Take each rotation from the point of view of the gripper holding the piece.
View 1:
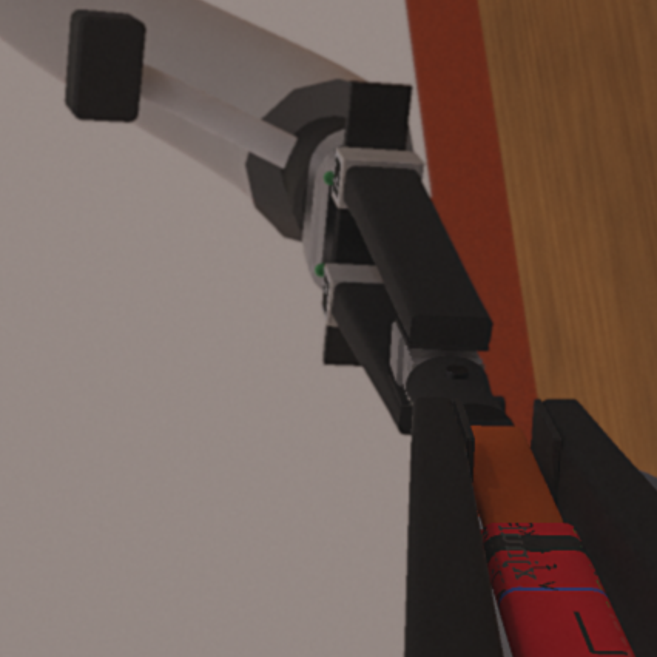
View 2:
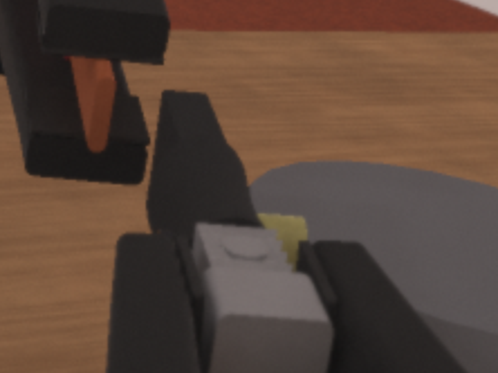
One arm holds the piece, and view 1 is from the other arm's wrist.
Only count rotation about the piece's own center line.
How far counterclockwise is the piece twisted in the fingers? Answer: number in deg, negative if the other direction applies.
-3.1
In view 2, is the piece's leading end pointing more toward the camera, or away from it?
Away
